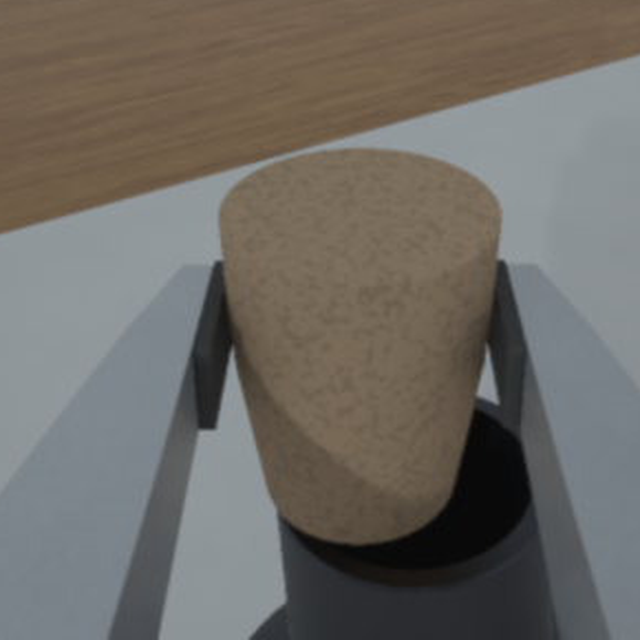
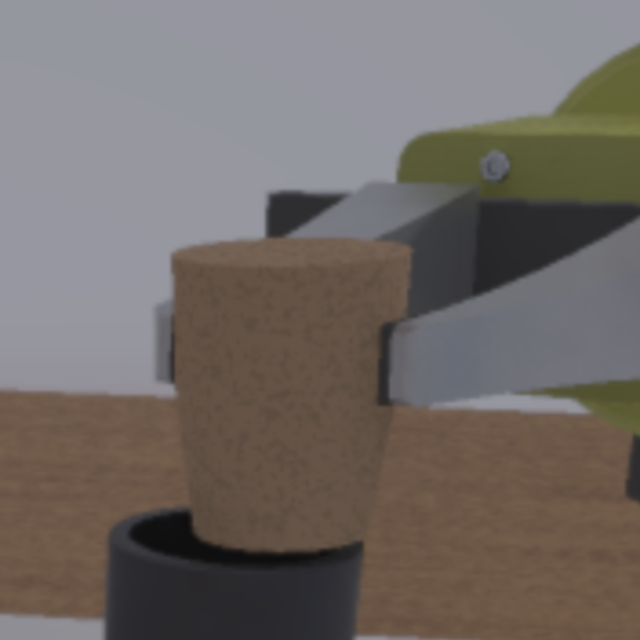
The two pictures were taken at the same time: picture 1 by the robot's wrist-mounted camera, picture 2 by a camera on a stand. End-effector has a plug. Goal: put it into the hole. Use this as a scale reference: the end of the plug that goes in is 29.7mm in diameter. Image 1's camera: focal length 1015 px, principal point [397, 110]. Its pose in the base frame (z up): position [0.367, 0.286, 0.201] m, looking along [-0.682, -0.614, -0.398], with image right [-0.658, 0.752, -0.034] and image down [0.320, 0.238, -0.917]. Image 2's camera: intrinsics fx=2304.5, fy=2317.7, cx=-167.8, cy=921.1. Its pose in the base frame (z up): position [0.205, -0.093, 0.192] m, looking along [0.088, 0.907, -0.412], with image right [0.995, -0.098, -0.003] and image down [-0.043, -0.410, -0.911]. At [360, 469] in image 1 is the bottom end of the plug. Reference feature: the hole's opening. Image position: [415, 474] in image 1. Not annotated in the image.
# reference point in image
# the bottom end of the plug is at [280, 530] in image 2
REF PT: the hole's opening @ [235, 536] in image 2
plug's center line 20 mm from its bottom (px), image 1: [360, 338]
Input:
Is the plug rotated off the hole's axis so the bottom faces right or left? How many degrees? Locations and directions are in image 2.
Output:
2 deg right
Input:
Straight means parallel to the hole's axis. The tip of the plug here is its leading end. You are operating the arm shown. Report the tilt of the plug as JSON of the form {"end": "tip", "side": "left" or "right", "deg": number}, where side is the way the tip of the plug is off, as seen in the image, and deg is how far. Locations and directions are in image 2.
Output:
{"end": "tip", "side": "right", "deg": 2}
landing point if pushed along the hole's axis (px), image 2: [279, 543]
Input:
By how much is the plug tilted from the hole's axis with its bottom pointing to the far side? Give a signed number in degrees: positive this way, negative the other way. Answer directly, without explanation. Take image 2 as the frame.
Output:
-1
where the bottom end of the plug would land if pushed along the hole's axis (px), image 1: [361, 480]
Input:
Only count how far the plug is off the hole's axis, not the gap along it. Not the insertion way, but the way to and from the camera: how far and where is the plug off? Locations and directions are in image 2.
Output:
3.0 mm too close to the camera
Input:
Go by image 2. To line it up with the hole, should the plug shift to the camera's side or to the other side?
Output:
the other side
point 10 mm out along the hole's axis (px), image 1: [412, 411]
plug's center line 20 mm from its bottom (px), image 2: [285, 384]
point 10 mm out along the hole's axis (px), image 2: [240, 465]
